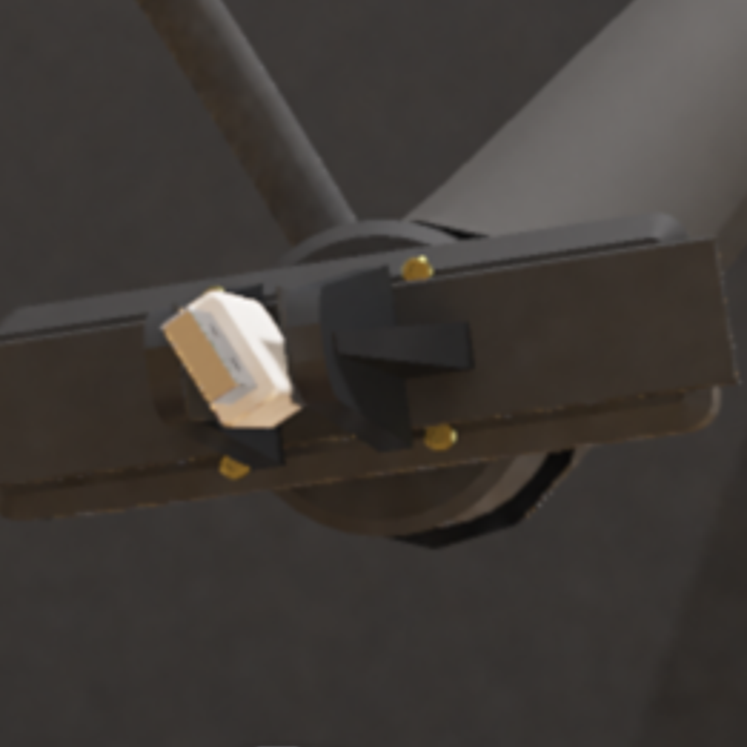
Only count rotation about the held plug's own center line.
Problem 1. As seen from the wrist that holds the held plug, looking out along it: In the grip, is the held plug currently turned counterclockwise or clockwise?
clockwise
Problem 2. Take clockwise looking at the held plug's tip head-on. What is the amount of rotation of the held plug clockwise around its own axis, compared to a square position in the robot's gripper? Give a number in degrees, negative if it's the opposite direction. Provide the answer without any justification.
-25.7
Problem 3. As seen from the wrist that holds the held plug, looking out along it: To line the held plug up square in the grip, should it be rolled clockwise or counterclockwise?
counterclockwise
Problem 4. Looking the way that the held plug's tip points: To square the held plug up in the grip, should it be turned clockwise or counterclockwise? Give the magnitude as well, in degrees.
25.7 degrees counterclockwise
